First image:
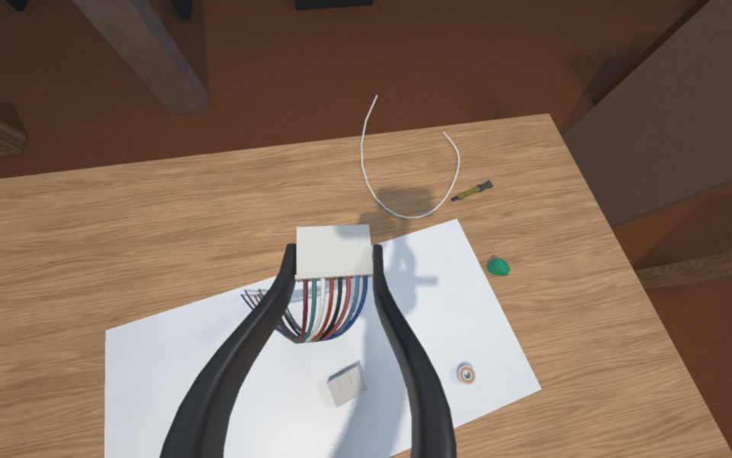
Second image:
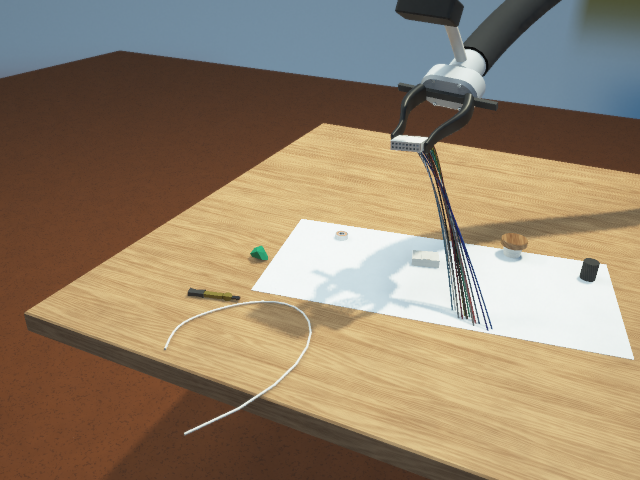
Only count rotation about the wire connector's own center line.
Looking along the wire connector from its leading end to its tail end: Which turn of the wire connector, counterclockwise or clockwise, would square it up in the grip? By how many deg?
clockwise, 7.2 degrees
